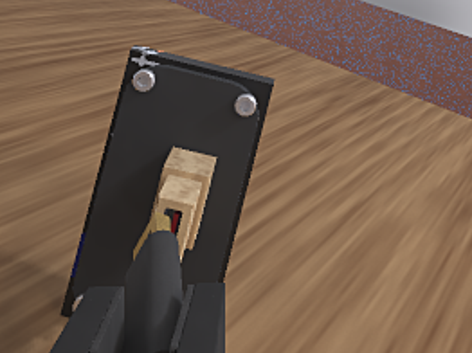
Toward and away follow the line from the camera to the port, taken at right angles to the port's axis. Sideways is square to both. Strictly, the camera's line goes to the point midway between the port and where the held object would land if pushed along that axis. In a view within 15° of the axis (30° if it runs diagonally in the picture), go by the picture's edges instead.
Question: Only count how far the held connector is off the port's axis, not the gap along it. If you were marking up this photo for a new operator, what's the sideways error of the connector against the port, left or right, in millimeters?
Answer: Left, 4 mm
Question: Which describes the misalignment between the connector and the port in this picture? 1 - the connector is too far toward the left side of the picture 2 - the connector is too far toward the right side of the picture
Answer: 1
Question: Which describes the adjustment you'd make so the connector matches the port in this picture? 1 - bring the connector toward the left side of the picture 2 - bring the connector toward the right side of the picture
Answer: 2
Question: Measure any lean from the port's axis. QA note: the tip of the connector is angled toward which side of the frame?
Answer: Left
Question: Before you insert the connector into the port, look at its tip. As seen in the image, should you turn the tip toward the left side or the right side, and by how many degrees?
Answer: The right side, 14 degrees
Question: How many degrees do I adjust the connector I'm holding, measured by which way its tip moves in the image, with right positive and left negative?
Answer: 14°
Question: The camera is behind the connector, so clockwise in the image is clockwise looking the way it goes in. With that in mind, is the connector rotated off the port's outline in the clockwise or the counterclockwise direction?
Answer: It's rotated off in the clockwise direction.
